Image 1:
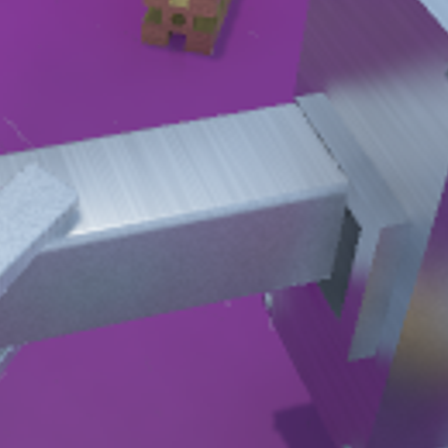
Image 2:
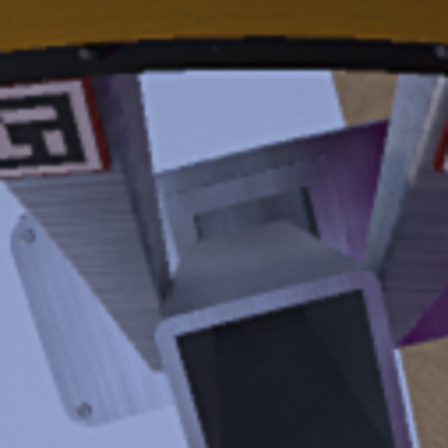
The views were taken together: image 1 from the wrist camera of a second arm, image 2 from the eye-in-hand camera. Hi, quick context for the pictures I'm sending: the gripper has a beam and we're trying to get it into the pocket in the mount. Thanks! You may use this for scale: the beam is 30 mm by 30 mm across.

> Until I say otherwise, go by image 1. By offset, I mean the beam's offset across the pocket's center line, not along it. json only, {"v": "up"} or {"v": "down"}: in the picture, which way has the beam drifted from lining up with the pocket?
{"v": "up"}
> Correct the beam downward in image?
Yes
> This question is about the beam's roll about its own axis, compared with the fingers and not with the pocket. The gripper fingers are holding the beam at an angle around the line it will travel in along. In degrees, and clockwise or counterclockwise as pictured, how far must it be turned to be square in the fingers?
14.0 degrees, clockwise
